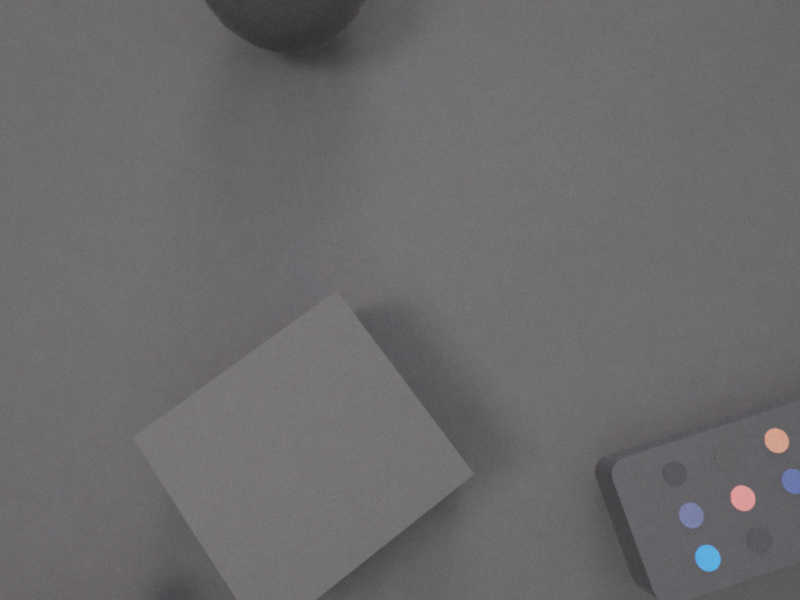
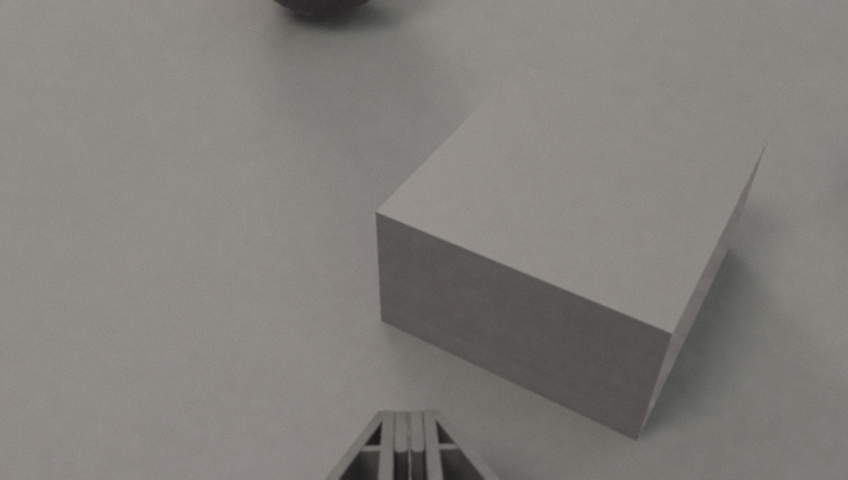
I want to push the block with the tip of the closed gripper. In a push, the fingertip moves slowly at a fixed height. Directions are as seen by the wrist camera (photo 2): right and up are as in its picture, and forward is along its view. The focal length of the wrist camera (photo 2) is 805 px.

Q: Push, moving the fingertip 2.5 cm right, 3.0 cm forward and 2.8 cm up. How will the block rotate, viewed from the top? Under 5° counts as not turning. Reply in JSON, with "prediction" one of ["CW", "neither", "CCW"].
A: {"prediction": "neither"}
